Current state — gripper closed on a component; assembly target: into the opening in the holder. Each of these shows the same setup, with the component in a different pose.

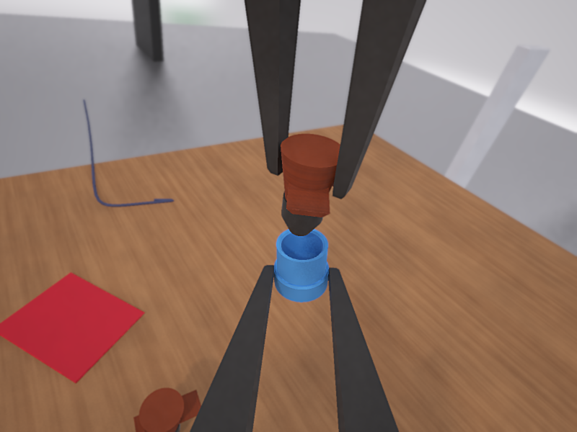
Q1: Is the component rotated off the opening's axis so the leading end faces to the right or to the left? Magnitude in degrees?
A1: 6.1° left
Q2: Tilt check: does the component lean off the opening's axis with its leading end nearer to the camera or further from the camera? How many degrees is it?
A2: 2.7° further
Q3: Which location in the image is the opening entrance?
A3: x=302, y=243

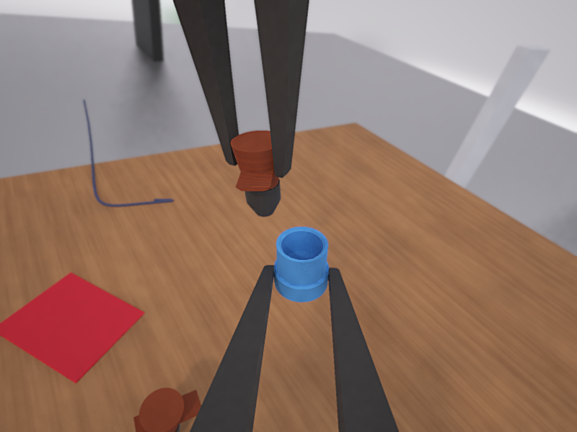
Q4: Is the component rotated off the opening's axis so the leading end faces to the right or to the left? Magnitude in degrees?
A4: 2.7° right
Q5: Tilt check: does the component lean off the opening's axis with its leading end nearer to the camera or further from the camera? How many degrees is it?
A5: 1.5° nearer
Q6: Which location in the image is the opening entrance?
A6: x=302, y=243
